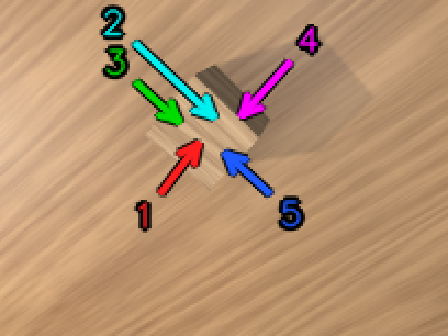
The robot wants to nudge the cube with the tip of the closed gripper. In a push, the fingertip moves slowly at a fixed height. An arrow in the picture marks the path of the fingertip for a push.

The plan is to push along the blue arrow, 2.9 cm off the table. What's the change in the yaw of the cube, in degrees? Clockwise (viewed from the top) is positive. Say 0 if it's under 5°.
0
